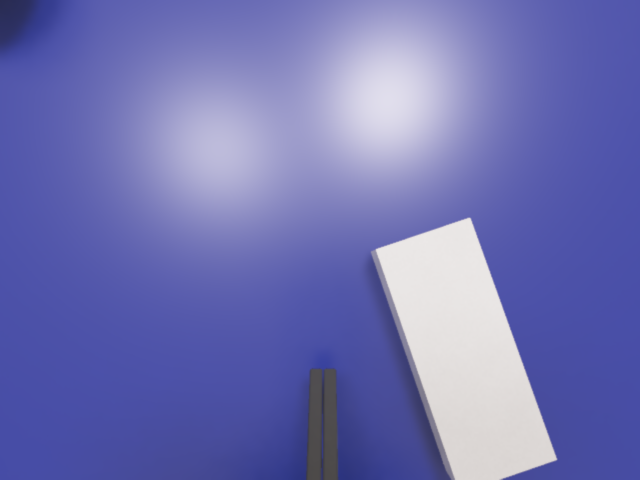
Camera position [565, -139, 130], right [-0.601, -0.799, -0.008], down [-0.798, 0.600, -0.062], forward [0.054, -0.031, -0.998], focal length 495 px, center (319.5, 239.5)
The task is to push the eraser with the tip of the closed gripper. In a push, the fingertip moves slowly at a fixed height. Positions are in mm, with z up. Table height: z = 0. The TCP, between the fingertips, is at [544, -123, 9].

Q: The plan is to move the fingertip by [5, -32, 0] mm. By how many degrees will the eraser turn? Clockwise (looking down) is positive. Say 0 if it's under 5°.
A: 18
